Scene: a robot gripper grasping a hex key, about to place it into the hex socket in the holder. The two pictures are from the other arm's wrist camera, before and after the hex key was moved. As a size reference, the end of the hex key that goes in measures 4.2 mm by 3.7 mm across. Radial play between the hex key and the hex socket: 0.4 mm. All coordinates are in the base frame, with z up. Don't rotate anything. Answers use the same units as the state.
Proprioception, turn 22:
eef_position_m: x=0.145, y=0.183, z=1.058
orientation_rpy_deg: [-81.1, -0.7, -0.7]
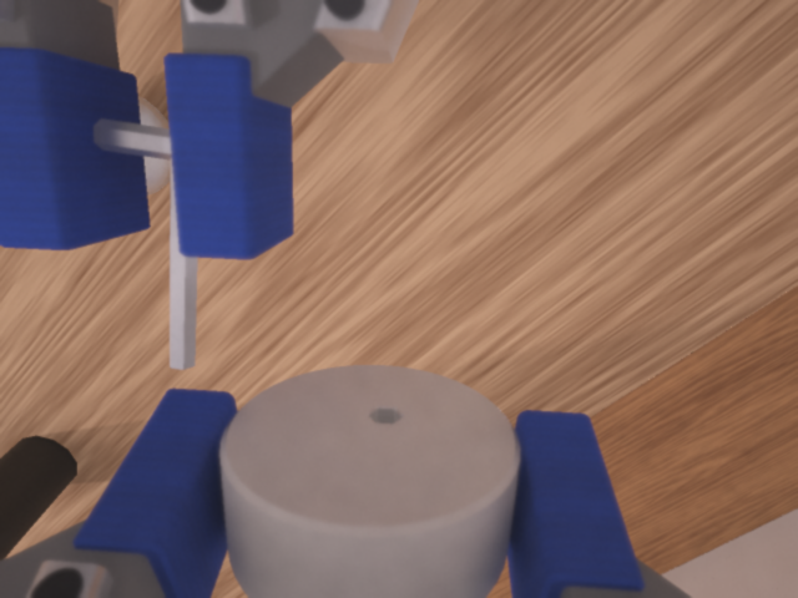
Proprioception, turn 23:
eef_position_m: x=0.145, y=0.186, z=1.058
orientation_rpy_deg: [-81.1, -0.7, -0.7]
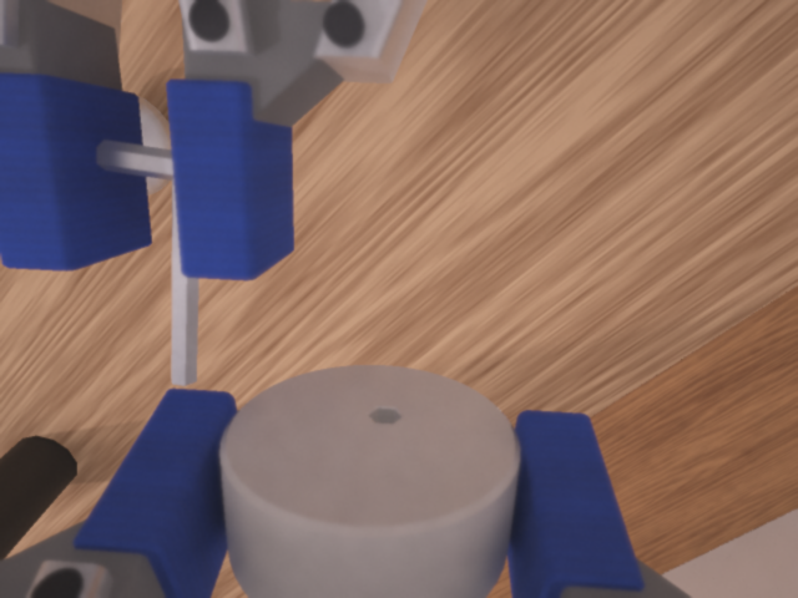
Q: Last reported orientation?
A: [-81.1, -0.7, -0.7]

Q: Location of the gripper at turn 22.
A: x=0.145, y=0.183, z=1.058
